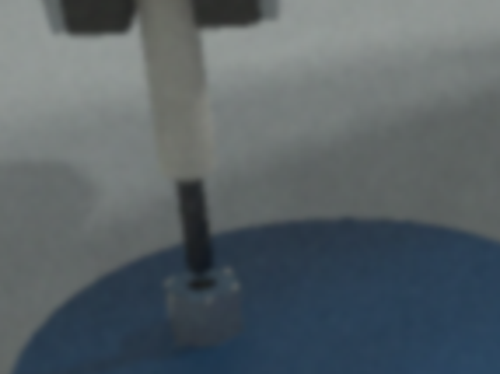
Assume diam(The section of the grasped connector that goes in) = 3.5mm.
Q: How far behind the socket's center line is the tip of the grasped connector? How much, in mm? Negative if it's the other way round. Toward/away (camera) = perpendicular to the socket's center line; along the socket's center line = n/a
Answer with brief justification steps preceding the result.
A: Lower end at (201, 270), socket at (201, 284)
Gap along the axis ≈ 3.0 mm
Pushed straight in, it lands at (203, 292)
Its miss has a component of 7.9 px toward the viewer
Scale that way ≈ 3.62 px/mm
Offset = 7.9 / 3.62 = 2.2 mm
Answer: -2.2

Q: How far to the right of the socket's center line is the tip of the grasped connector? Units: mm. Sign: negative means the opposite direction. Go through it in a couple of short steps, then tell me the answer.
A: Lower end at (201, 270), socket at (201, 284)
Gap along the axis ≈ 3.0 mm
Pushed straight in, it lands at (203, 292)
Its miss has a component of 1.3 px to the right
Scale that way ≈ 7.89 px/mm
Offset = 1.3 / 7.89 = 0.2 mm
Answer: 0.2

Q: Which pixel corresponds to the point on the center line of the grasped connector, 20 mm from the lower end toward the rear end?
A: (182, 122)

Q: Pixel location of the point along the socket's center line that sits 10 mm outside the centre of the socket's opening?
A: (192, 213)

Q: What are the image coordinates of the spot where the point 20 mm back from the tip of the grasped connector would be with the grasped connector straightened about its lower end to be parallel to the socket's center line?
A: (182, 122)
